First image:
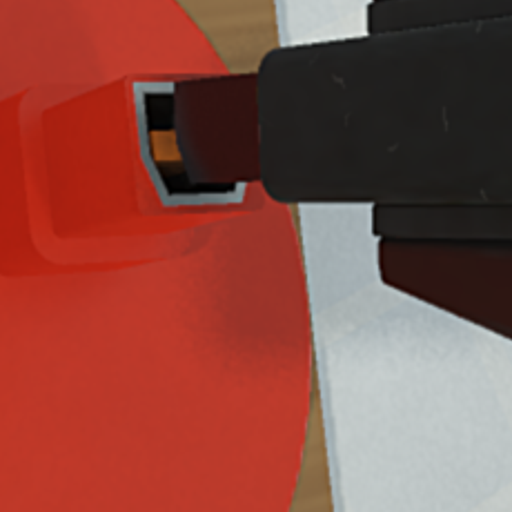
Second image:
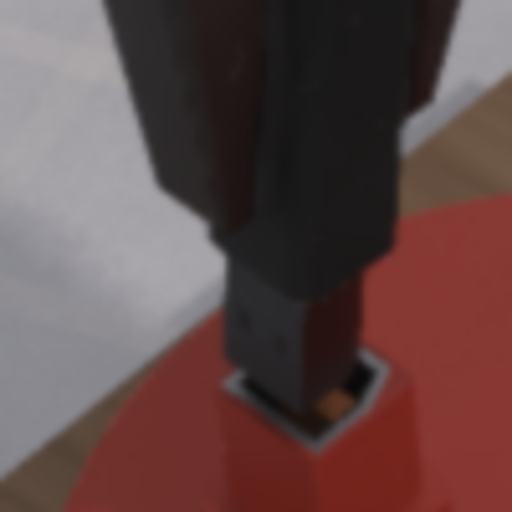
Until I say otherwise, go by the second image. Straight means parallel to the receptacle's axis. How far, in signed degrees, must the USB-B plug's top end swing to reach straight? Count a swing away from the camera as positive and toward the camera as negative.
-5°

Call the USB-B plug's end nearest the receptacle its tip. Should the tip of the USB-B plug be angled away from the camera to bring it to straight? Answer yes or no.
yes

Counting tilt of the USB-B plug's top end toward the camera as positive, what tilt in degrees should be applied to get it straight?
5°

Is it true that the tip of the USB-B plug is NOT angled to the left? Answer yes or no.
no

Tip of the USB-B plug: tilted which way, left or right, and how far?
6° to the left

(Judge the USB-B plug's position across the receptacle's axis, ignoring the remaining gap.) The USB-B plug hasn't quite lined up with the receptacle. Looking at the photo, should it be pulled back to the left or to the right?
It should be pulled back to the right.

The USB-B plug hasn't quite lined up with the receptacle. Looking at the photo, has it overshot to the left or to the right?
It has overshot to the left.

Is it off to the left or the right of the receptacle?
left
